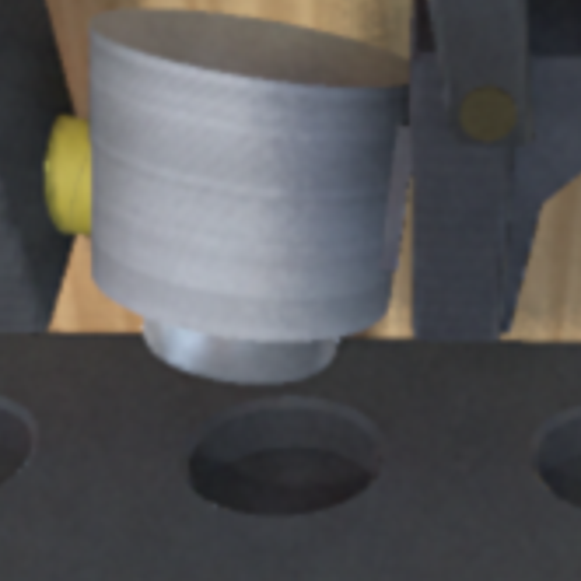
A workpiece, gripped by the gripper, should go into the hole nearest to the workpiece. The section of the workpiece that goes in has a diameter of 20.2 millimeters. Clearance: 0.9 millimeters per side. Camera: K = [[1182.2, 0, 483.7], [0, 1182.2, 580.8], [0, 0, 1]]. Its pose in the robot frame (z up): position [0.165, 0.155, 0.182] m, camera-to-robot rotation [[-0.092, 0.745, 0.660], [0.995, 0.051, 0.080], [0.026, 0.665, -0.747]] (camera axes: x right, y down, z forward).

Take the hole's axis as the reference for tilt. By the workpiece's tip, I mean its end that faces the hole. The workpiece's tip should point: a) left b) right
b
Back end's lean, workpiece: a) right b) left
a
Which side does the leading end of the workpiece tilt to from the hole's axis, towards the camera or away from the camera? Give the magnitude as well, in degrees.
Towards, 7°
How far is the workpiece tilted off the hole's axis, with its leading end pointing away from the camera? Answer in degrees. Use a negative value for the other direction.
-7
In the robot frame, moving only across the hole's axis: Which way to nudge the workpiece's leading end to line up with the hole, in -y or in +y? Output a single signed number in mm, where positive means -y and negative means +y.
-3
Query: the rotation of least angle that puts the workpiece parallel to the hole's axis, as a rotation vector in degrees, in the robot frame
[0, 9, 8]
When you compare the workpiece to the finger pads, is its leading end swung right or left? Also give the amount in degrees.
Left, 8°
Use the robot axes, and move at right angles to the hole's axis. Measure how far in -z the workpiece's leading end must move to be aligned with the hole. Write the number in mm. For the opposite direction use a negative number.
+2
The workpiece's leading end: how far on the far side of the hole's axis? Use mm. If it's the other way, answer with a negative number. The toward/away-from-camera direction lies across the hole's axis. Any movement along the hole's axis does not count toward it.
-1
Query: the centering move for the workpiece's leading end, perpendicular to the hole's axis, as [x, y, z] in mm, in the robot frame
[-0.2, 3.3, -1.5]
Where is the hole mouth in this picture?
(284, 452)
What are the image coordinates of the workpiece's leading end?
(240, 345)
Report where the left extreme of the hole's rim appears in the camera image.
(187, 460)
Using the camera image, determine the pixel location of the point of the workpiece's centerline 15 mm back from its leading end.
(249, 205)
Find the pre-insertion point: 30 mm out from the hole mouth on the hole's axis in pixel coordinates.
(261, 205)
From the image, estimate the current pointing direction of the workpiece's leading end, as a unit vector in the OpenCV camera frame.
[-0.17, 0.83, 0.53]
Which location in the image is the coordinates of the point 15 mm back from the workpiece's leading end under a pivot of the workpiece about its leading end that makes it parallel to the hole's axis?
(225, 211)
